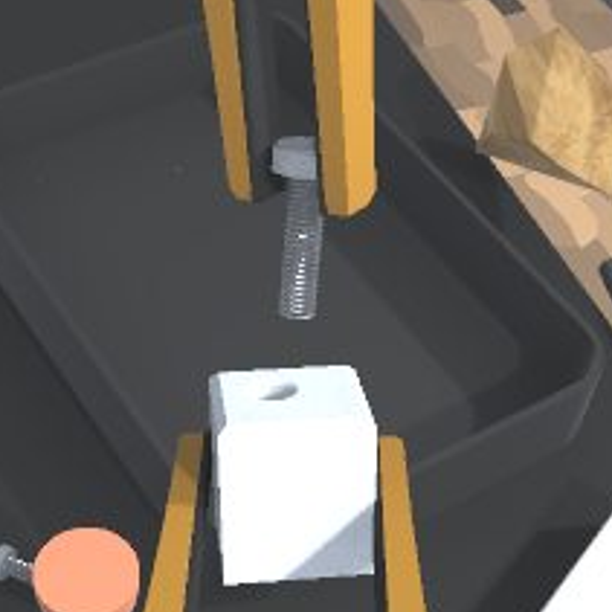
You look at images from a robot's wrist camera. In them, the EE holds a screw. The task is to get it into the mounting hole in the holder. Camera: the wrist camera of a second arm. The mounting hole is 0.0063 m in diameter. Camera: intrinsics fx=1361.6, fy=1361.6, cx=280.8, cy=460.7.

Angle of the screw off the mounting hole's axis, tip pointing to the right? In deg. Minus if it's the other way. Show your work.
Tip at (296, 313)
20 mm back along its center line: (309, 163)
If it were straight, that would be at (294, 165)
The difference has a component of 14.7 px to the right
At about 7.88 px/mm, that's 14.7 / 7.88 = 1.9 mm
Its rear end leans asin(1.9 / 20) = 5° that way, so its tip points to the left
Answer: -5

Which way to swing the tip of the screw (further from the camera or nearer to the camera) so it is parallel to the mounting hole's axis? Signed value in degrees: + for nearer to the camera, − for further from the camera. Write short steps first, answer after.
If it were straight, the screw would be seen about 69° from end-on
It's seen about 72° from end-on
Its rear end leans 72 - 69 = 3° further from the camera, so its tip points nearer to the camera
Answer: -3

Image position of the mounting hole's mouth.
(271, 389)

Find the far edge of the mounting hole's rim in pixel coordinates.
(271, 380)

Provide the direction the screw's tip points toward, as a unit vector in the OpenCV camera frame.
[-0.08, 0.91, 0.42]

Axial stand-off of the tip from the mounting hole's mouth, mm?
11.3 mm

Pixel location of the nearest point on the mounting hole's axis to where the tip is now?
(269, 312)

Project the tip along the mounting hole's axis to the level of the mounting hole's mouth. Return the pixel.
(297, 391)
